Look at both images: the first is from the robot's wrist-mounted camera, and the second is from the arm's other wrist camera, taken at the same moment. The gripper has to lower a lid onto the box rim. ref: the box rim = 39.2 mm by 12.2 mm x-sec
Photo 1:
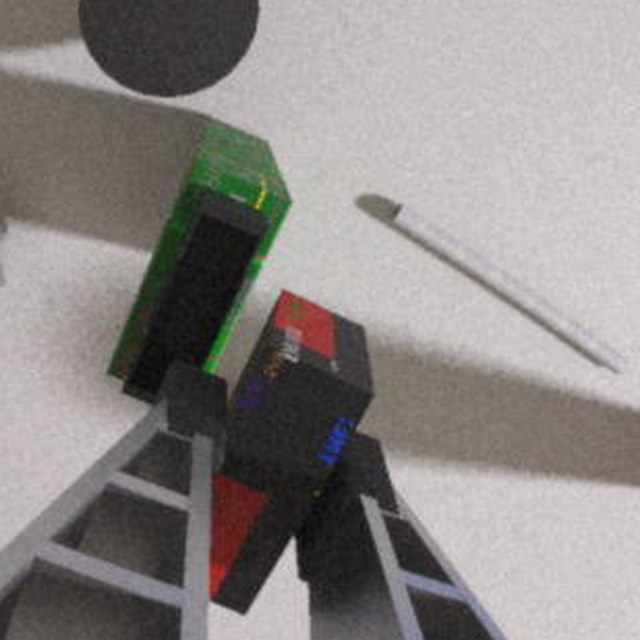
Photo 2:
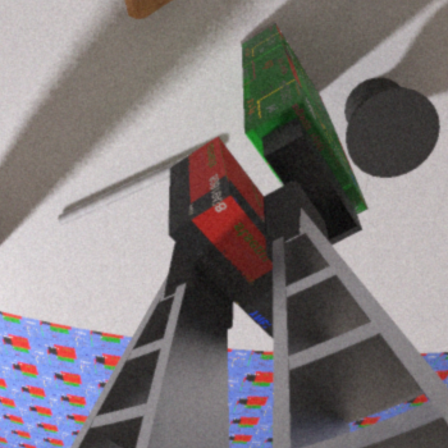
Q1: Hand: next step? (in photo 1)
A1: Swing the lid's rear end 7° right and 3° farther from the camera, pivoting on its leading end. Shift the lid 14.5 mm left and 17.9 mm closer to the camera. Then guide it straight on.
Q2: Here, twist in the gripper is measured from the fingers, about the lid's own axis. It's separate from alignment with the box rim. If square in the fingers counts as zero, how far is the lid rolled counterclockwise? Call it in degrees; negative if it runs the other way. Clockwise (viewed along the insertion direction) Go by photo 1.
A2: 0
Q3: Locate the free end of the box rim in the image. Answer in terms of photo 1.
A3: (191, 313)
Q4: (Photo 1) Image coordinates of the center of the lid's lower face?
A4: (272, 408)
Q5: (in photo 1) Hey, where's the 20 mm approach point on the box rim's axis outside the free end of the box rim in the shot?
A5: (184, 358)
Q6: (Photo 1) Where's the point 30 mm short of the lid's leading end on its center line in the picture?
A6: (256, 490)
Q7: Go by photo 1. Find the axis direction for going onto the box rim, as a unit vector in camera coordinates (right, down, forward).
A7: [-0.02, -0.38, 0.93]
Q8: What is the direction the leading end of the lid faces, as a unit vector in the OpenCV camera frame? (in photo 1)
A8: [0.11, -0.32, 0.94]
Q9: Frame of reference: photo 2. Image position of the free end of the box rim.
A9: (317, 196)
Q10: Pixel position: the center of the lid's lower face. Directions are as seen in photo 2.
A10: (237, 206)
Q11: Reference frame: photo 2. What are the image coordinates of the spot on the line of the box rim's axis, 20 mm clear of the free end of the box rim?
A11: (328, 240)
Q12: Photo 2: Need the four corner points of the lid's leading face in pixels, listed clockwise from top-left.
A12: (169, 167), (218, 135), (297, 239), (254, 264)
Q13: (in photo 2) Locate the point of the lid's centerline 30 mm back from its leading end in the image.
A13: (253, 273)
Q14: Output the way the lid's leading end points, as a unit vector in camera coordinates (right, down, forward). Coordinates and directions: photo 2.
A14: [-0.14, -0.40, 0.90]
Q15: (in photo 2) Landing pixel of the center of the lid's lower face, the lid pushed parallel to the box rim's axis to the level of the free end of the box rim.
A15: (237, 203)
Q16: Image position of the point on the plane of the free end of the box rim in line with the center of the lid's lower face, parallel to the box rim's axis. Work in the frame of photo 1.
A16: (271, 405)
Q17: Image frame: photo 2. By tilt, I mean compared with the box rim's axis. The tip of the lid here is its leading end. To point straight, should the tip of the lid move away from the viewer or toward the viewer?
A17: toward
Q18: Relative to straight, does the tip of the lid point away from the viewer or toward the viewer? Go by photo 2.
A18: away
